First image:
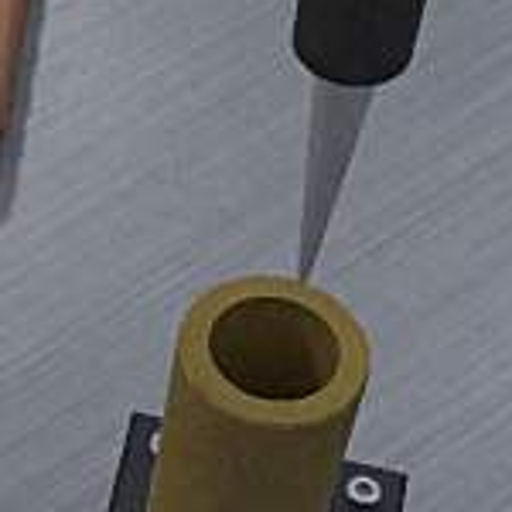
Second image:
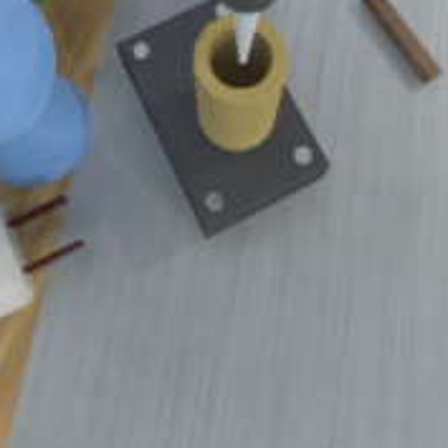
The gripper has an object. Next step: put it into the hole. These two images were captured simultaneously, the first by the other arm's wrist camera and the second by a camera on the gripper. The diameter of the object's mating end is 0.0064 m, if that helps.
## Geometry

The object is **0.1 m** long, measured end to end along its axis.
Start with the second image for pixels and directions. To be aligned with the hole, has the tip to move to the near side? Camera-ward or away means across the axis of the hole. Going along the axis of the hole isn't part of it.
no
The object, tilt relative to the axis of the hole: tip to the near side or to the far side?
near side
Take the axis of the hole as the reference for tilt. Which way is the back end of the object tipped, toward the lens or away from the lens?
Away from the lens
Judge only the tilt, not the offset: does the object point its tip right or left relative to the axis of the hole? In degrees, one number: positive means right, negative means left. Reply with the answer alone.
0.4
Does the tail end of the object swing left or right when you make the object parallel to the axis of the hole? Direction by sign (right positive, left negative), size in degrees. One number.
0.4
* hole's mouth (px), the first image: (274, 347)
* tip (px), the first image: (302, 279)
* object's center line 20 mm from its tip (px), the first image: (328, 157)
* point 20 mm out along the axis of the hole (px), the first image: (303, 227)
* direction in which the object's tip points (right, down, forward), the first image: [0.05, 0.60, 0.80]
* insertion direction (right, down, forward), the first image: [0.01, 0.64, 0.77]
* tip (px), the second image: (242, 60)
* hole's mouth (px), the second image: (240, 57)
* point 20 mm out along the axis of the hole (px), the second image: (242, 26)
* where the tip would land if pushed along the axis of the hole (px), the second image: (241, 72)
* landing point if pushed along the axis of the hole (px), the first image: (290, 328)
